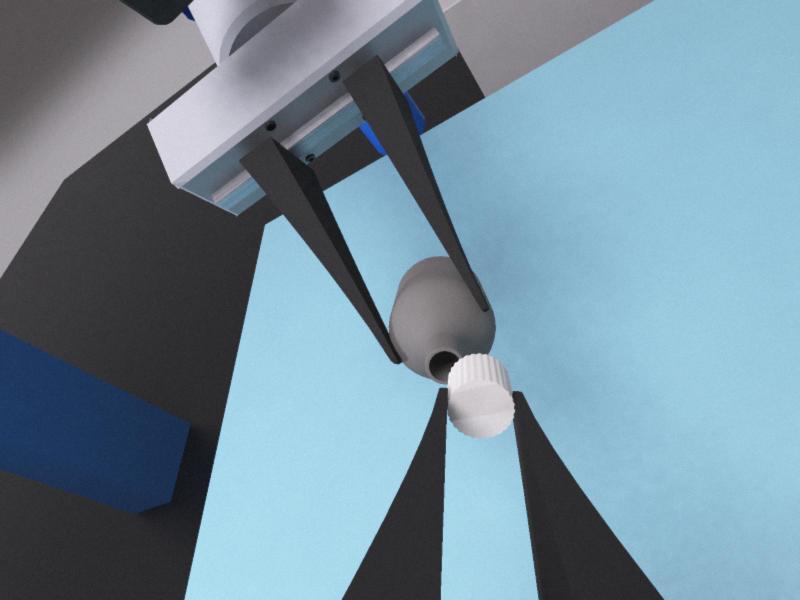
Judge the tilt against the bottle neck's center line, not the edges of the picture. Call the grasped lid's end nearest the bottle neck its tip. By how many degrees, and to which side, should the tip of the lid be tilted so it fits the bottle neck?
4° to the left

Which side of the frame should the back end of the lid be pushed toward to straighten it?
Right

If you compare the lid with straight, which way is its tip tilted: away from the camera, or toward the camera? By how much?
Toward the camera, 5 degrees

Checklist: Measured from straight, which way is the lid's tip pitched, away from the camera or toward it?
The tip is pitched 5° toward the camera.

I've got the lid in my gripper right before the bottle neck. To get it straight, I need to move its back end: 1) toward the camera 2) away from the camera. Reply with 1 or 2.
1

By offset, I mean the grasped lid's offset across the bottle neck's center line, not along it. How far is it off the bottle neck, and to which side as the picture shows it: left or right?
9 mm to the right
